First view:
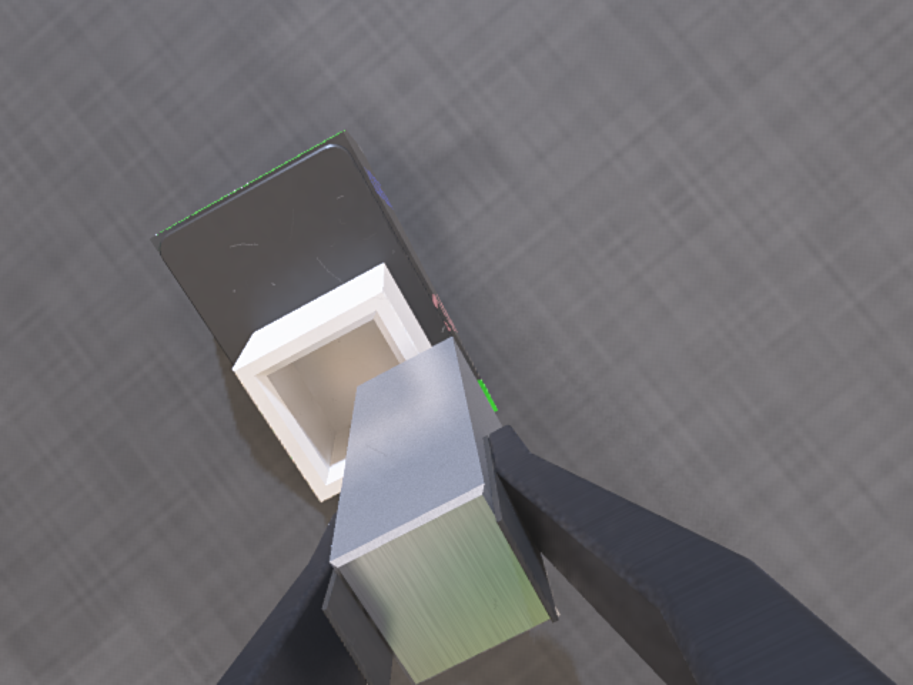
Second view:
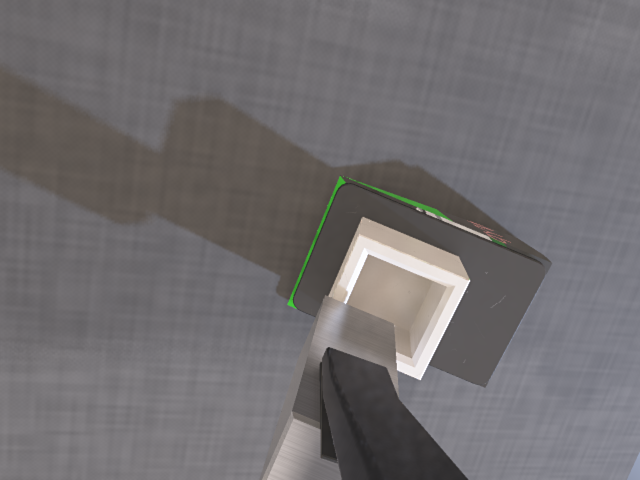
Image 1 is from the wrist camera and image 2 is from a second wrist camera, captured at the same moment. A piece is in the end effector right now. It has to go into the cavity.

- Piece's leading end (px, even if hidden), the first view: (430, 404)
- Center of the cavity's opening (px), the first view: (350, 400)
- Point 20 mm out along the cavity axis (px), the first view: (345, 433)
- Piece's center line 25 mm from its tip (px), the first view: (434, 445)
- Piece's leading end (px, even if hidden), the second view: (345, 339)
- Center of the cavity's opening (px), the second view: (390, 309)
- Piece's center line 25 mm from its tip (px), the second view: (341, 371)
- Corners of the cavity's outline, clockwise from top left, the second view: (367, 255), (447, 288), (412, 361), (335, 328)
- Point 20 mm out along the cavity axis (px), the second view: (390, 330)
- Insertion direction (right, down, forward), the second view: [0.12, -0.23, 0.97]
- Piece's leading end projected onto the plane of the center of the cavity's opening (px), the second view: (345, 338)
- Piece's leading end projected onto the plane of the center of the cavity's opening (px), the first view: (429, 402)
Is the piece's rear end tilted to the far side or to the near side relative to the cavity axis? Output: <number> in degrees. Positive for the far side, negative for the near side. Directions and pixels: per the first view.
0
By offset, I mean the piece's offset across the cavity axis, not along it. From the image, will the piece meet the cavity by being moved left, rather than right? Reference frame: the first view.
Yes
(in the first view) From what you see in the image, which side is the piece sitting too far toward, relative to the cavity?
The right
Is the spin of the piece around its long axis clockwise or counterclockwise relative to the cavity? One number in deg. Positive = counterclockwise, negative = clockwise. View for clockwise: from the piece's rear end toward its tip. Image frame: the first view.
0
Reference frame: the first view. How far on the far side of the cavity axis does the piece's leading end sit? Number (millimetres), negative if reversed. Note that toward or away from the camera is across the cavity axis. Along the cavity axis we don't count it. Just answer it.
0.4
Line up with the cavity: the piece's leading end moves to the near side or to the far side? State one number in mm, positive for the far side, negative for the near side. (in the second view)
-12.9
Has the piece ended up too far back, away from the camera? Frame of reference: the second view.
Yes
